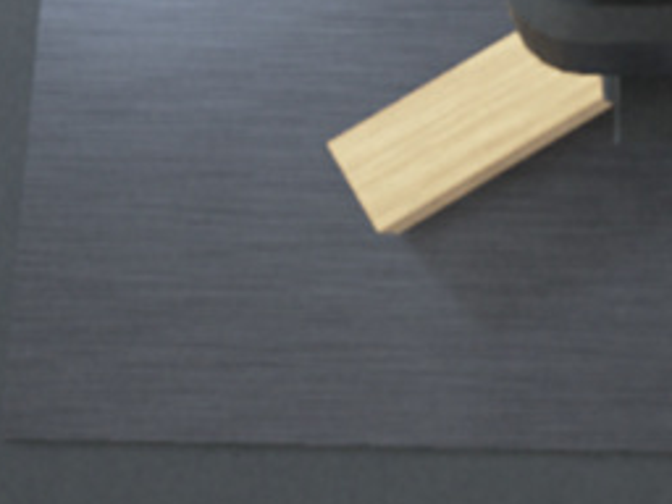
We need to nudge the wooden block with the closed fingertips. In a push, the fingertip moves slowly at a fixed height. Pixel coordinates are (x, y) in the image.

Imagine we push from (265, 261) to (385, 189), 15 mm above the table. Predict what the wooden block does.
It slides along with almost no turn.
